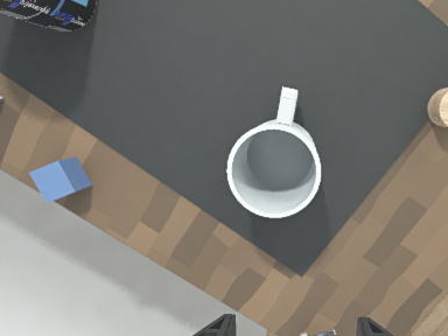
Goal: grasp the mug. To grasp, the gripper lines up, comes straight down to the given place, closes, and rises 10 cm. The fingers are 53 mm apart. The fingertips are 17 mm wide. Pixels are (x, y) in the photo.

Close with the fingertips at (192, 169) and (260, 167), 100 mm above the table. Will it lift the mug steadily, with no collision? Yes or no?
No
